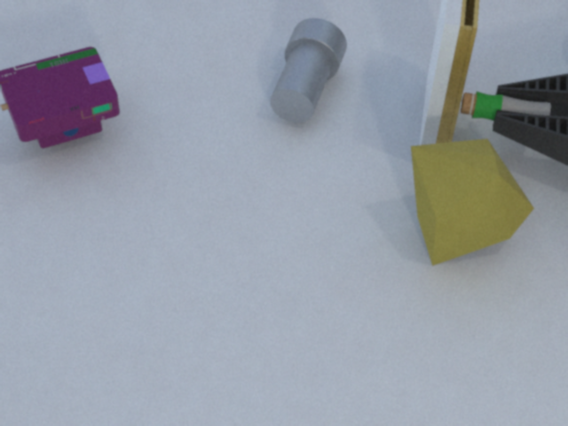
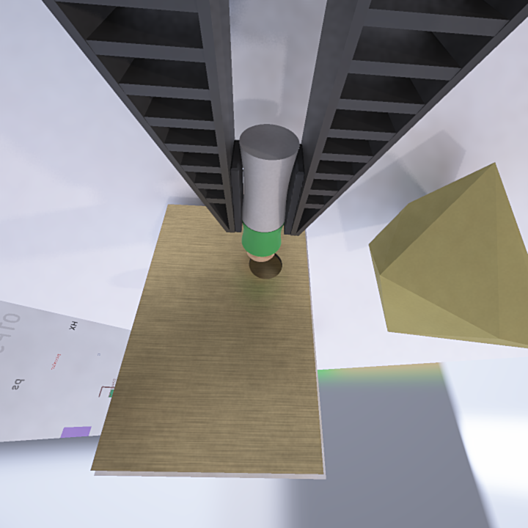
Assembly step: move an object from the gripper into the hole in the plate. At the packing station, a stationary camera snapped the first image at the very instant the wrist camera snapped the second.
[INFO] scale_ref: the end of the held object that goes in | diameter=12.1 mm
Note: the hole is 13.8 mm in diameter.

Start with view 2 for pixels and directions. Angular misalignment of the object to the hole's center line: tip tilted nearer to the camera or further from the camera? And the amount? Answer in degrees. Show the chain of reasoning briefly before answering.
Tip at [260, 249]
30 mm back along its center line: [265, 195]
If it were straight, that would be at [264, 196]
The difference has a component of 1.8 px further from the camera
At about 2.37 px/mm, that's 1.8 / 2.37 = 0.8 mm
Its rear end leans asin(0.8 / 30) = 2° that way, so its tip points nearer to the camera
Answer: nearer, 2 degrees

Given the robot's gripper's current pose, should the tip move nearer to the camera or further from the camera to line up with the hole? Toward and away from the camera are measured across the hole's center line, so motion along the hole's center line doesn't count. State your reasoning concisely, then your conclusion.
View 2: tip at [260, 249], hole at [265, 264]
View 1: tip at [462, 102], hole at [458, 98]
Let g be the gap along the axis, d the offset away from view 2's camera, and s the offset to the right in view 2
s ≈ -2.6 mm
In view 2 it looks 5.6 mm out along the axis: 0.5 g + 0.87 d + 0.02 s = 5.6
In view 1 it looks 2.6 mm out along the axis: 1.0 g - 0.04 d + 0.05 s = 2.6
Solving: g = 2.9 mm, d = 4.8 mm
Answer: nearer

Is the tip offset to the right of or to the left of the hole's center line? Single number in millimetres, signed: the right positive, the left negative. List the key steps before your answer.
Tip at [260, 249], hole at [265, 264]
Gap along the axis ≈ 3.0 mm
Pushed straight in, it lands at [260, 253]
Its miss has a component of 6.3 px to the left
Scale that way ≈ 2.39 px/mm
Offset = 6.3 / 2.39 = 2.6 mm
Answer: -2.6

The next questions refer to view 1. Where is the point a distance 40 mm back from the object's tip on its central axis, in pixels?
[533, 113]

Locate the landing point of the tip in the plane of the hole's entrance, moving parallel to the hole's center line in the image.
[457, 102]
